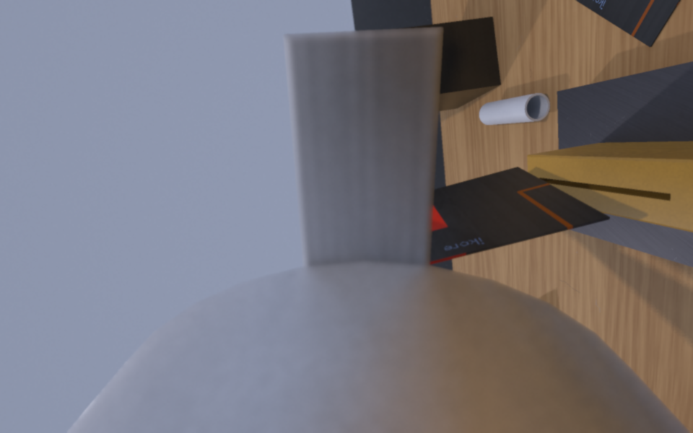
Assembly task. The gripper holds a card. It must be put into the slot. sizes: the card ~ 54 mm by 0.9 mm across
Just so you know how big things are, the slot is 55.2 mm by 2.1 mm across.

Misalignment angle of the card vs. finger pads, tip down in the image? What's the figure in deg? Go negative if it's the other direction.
-14
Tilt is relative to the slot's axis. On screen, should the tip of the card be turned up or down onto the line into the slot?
down
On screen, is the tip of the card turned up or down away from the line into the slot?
up
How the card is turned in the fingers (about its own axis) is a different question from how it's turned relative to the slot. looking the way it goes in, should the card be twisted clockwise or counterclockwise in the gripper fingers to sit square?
counterclockwise
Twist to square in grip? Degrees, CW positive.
-2°
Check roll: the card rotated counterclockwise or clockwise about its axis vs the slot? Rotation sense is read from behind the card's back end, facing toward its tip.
clockwise
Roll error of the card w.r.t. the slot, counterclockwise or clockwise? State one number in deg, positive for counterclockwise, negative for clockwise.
-10
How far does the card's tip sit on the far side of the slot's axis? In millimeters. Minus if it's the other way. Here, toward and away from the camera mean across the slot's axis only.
-2.2
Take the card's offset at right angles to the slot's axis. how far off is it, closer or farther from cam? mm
closer, 2.2 mm
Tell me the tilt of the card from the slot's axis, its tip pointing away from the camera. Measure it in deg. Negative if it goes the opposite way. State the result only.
-11
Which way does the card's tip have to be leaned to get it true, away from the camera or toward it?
Away
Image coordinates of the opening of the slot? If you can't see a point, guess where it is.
(591, 186)
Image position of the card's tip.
(554, 187)
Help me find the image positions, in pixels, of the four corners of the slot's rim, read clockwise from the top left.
(540, 177), (669, 193), (669, 200), (540, 182)
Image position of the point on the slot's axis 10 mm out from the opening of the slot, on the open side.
(564, 191)
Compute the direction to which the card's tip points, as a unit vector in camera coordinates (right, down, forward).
[0.96, -0.26, -0.09]
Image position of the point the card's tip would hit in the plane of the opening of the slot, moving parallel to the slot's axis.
(594, 180)
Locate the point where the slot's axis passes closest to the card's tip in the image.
(551, 193)
